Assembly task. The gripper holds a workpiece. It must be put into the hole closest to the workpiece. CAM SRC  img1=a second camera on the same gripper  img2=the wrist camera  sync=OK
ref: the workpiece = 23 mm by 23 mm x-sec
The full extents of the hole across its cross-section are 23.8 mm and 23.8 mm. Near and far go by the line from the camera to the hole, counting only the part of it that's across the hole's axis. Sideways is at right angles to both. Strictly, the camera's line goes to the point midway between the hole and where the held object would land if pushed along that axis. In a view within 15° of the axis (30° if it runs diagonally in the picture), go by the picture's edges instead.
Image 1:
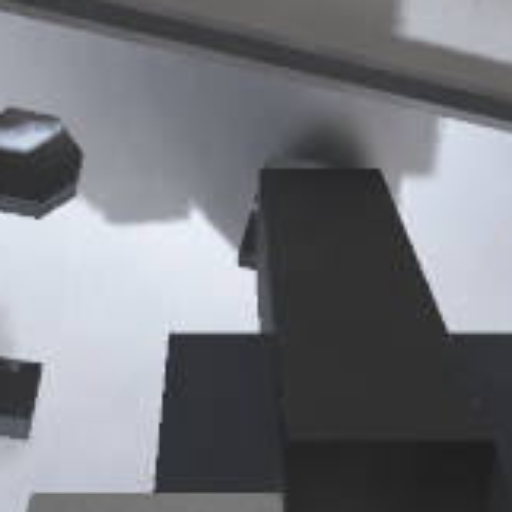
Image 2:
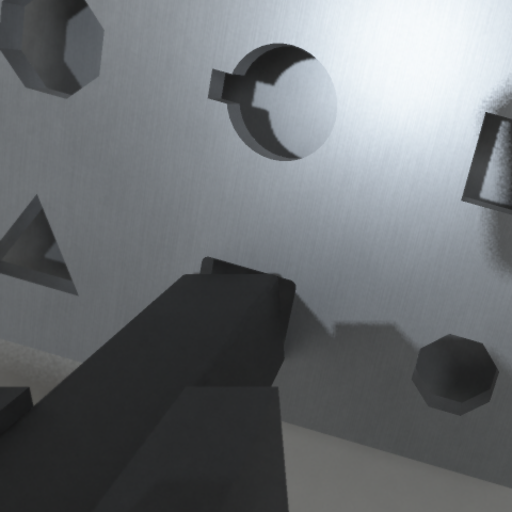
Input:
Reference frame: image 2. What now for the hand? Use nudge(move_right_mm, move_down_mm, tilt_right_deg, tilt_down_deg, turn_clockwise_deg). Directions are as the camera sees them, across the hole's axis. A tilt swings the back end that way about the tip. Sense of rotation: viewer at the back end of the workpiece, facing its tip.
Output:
nudge(0.8, -0.6, -6, -4, 15)
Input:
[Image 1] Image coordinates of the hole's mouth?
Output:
(310, 223)
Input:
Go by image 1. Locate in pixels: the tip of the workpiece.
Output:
(317, 227)
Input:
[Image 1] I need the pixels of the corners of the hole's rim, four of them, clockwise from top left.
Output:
(268, 152), (388, 178), (347, 288), (234, 266)
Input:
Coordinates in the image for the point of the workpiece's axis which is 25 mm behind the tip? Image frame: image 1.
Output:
(329, 283)
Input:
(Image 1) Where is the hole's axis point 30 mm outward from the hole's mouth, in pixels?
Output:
(341, 300)
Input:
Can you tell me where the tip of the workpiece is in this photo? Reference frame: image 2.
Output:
(233, 319)
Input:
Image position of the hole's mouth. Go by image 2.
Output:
(241, 313)
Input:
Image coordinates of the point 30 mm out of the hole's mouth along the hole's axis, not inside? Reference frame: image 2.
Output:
(185, 358)
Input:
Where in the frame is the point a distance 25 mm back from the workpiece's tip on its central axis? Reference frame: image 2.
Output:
(199, 364)
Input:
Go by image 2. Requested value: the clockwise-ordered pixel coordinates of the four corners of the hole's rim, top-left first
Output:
(202, 254), (297, 282), (278, 370), (187, 344)
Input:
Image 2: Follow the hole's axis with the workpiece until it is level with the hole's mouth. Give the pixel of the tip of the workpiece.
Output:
(238, 315)
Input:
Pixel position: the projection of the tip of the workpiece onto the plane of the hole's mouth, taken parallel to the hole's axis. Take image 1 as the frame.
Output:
(314, 220)
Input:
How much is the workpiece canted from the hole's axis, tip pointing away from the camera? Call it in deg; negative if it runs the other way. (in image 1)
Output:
+6
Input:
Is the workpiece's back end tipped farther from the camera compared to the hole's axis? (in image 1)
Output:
no
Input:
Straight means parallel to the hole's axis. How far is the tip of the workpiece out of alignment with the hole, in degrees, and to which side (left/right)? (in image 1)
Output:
4 degrees, right
